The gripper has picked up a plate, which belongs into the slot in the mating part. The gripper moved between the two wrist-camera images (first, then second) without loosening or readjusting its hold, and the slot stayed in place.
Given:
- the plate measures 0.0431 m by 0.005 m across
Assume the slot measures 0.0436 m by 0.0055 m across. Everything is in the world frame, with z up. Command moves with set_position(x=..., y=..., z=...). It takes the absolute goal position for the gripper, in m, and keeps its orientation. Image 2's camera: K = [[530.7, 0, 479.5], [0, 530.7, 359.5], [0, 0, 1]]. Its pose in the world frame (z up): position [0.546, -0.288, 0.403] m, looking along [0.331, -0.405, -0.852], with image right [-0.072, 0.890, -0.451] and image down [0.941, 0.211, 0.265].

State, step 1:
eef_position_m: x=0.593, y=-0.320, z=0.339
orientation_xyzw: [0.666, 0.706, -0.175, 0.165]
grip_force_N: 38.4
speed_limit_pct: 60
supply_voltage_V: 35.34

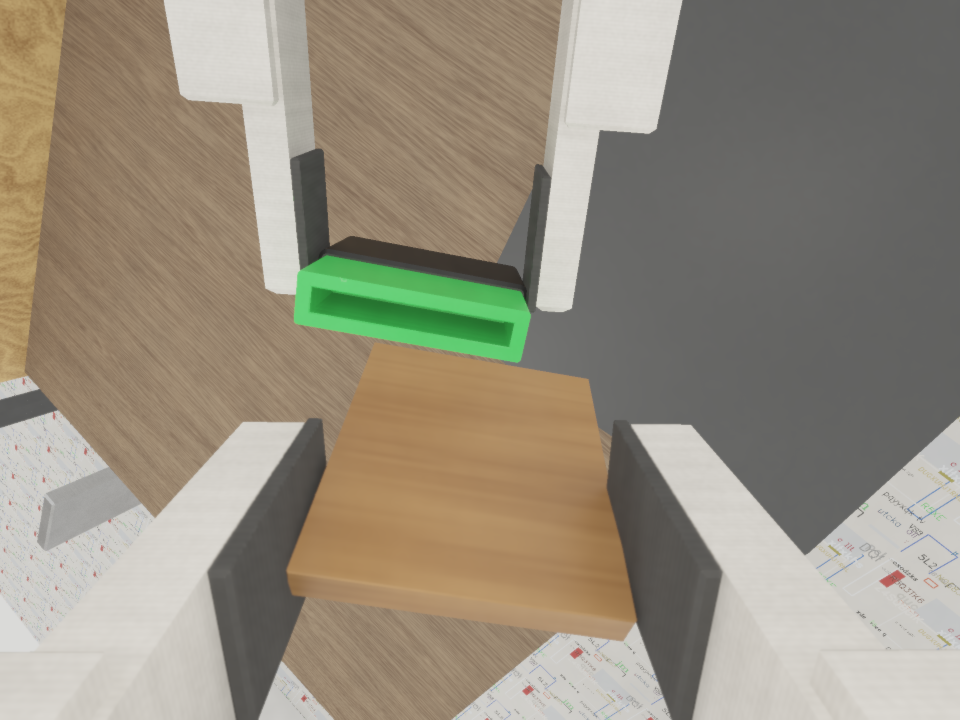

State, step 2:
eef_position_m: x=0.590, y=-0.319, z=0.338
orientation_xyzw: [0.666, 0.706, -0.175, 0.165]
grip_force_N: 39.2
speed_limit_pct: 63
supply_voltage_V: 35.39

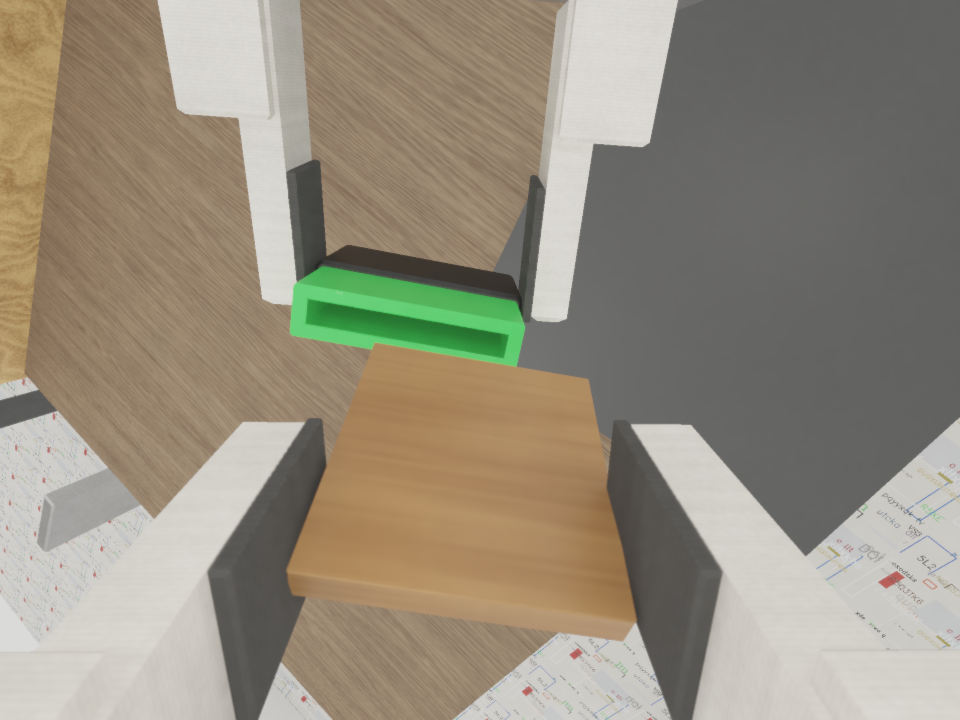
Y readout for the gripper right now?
-0.319
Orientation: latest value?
[0.666, 0.706, -0.175, 0.165]
